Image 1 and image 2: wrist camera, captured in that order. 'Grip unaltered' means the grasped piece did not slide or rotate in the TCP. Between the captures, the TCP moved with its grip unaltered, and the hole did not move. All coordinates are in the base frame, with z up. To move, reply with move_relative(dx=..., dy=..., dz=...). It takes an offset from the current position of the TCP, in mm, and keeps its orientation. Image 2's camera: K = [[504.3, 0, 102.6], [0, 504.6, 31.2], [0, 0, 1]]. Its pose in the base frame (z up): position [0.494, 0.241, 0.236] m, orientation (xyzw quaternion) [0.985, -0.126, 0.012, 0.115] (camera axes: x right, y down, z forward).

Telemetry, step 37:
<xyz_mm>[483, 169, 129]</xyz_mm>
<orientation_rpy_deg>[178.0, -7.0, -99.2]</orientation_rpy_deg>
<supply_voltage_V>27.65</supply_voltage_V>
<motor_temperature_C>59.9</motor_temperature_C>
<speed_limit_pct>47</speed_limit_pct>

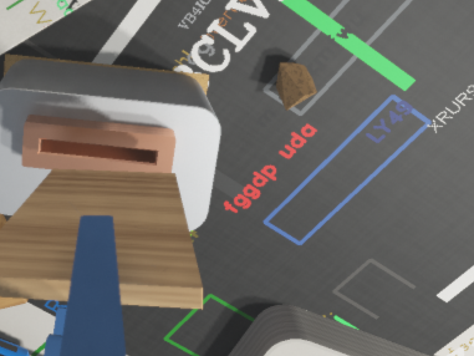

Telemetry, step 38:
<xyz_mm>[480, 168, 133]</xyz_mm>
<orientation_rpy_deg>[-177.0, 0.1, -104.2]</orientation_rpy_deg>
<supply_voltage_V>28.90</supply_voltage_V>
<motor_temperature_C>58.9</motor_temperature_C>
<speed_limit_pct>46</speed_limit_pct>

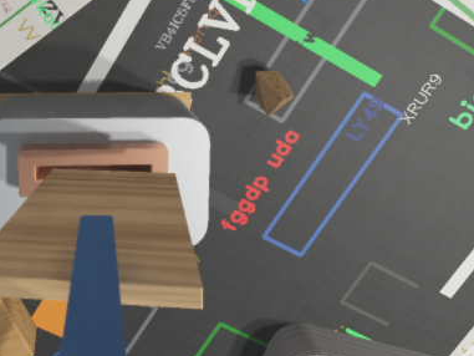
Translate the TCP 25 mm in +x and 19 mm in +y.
move_relative(dx=25, dy=19, dz=0)

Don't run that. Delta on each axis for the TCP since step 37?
[-3, -1, 4]

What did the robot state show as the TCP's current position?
[480, 168, 133]
